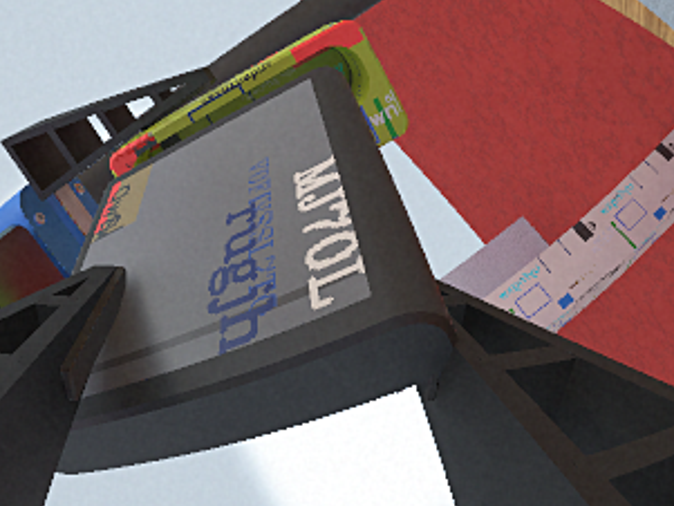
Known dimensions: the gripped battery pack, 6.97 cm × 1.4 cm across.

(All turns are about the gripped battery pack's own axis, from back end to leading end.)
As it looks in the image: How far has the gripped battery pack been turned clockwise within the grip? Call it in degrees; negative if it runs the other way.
-31

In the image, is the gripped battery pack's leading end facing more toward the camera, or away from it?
away
